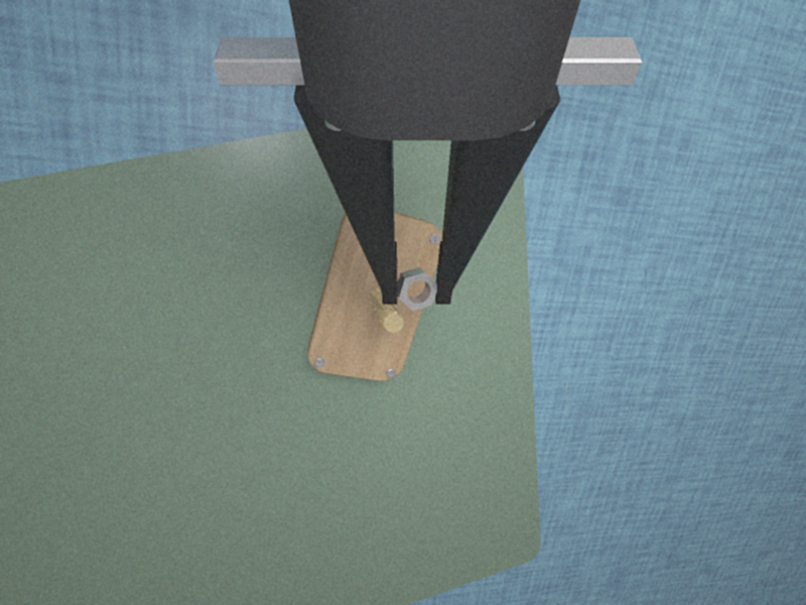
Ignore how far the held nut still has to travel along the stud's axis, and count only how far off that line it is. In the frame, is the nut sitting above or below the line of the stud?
Above

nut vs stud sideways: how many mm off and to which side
6.9 mm, right

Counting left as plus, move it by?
6.9 mm
